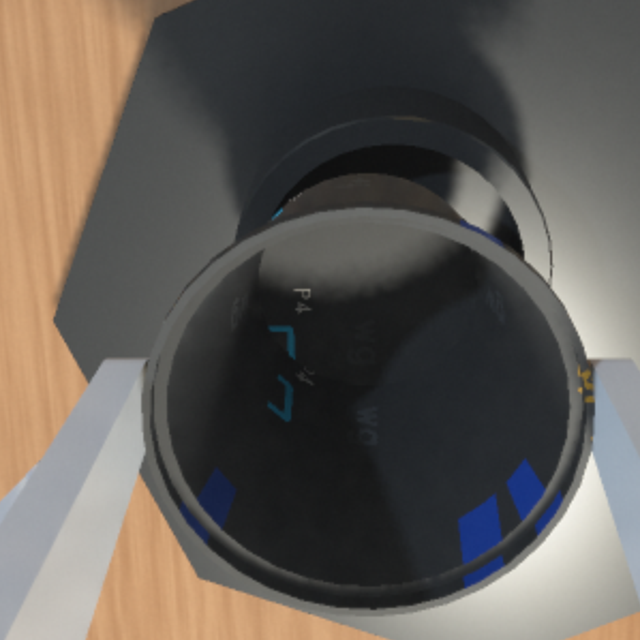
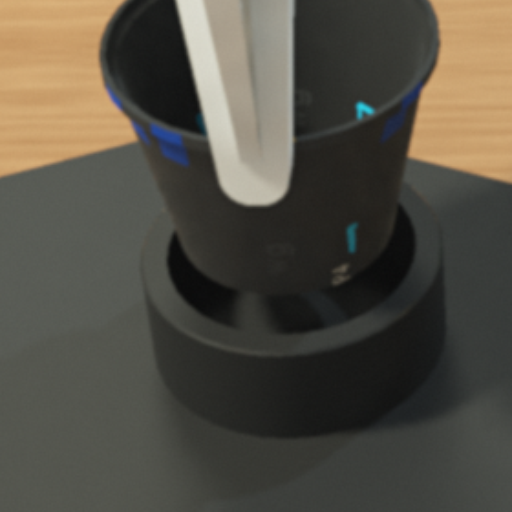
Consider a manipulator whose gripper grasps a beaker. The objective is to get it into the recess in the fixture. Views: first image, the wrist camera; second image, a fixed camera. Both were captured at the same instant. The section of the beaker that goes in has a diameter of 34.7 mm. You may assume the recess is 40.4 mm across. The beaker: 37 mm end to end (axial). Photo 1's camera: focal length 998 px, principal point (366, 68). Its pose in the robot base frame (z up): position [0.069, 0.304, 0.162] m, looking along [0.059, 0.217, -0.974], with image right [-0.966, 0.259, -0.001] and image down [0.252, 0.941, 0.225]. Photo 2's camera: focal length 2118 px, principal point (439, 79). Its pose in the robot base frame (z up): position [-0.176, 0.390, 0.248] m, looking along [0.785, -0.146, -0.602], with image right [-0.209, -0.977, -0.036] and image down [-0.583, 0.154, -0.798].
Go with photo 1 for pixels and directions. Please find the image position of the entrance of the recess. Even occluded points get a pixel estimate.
(392, 271)
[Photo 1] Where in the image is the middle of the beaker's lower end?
(367, 283)
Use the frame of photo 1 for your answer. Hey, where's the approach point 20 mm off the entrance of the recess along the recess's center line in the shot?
(395, 335)
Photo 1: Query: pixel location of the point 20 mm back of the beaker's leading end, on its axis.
(367, 348)
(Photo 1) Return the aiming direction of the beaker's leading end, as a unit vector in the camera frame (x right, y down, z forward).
[0.00, -0.22, 0.98]
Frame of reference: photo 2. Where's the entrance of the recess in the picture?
(291, 247)
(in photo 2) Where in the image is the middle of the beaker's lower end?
(287, 222)
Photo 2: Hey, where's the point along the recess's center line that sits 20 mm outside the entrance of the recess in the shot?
(281, 151)
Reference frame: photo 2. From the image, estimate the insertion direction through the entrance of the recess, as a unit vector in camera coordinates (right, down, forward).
[0.04, 0.80, 0.60]
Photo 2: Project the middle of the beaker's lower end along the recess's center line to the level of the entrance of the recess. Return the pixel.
(288, 232)
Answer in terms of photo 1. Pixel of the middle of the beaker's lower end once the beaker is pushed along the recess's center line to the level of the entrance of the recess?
(367, 277)
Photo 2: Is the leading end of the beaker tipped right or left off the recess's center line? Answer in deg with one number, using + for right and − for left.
0
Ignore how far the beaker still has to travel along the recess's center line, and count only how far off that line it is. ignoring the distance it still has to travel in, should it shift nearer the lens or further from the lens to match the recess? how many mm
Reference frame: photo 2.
nearer the lens, 3.9 mm
